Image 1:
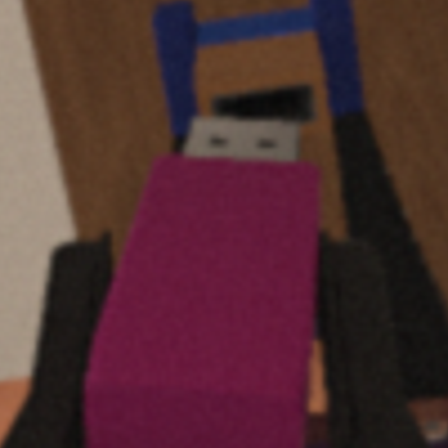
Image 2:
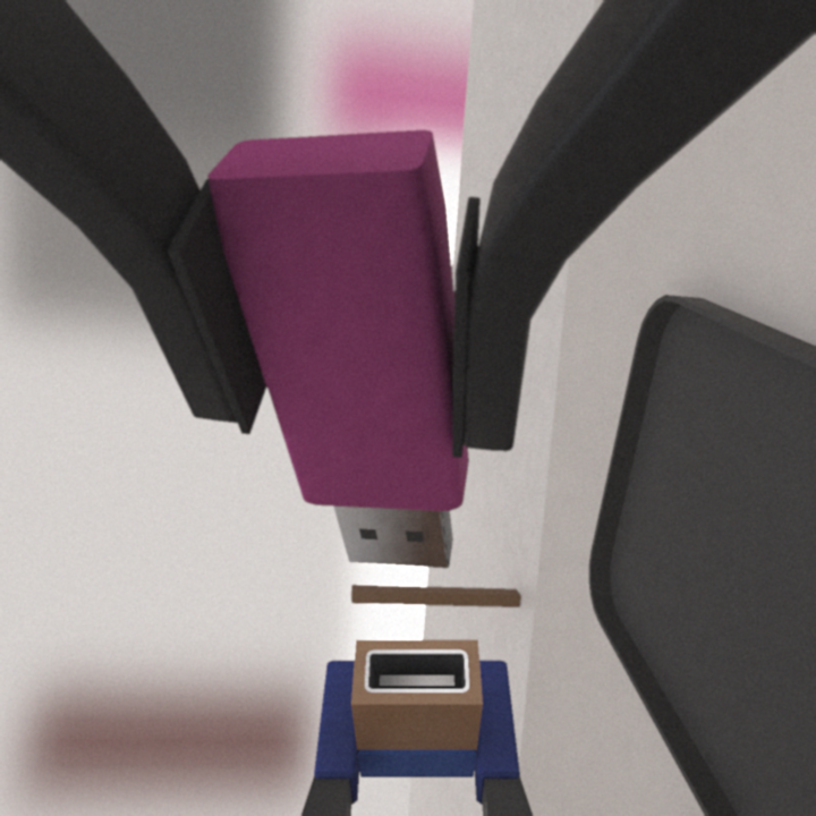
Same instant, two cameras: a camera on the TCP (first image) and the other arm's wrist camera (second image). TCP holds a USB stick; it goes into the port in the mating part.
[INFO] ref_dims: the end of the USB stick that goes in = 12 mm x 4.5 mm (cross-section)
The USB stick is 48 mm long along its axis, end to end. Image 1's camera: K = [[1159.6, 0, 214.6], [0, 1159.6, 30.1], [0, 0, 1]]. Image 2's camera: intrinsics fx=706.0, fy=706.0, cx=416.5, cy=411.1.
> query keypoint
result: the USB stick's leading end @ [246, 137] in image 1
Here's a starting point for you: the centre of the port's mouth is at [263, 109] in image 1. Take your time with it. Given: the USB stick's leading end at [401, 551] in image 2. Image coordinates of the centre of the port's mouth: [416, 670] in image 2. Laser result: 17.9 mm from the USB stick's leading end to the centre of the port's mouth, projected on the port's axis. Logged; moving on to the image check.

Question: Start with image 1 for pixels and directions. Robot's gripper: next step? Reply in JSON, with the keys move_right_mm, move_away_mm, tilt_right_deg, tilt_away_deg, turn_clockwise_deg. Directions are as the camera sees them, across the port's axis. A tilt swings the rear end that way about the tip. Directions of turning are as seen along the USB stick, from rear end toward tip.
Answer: {"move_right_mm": 2.3, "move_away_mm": 5.3, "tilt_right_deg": 6, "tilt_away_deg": 0, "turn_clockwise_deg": -9}
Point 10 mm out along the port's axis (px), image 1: [267, 145]
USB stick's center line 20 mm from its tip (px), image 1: [229, 232]
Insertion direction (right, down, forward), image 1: [0.00, -0.37, 0.93]
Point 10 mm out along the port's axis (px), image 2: [416, 628]
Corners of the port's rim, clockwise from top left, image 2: [369, 653], [464, 653], [466, 689], [367, 689]
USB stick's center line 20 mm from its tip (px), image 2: [376, 426]
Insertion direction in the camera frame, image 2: [0.00, 0.75, 0.66]
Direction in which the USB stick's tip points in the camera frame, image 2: [0.11, 0.75, 0.65]
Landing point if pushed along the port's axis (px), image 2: [403, 633]
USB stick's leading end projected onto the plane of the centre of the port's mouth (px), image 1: [243, 72]
